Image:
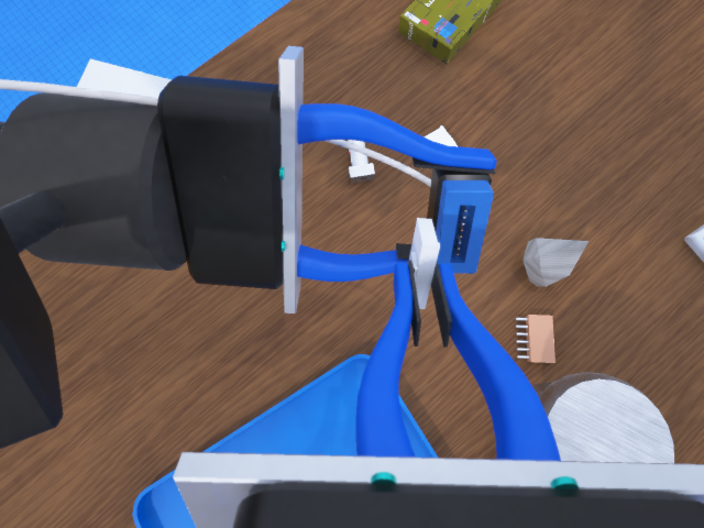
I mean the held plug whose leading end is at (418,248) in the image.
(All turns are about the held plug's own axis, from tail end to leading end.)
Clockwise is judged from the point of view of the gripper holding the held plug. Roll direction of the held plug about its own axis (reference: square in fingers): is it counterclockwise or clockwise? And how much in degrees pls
Clockwise, 5°
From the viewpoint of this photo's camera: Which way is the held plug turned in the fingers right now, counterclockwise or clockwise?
Clockwise
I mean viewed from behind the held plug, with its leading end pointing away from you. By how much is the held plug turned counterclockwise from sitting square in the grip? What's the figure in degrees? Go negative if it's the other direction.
-5
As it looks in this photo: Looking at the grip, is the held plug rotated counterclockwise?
No
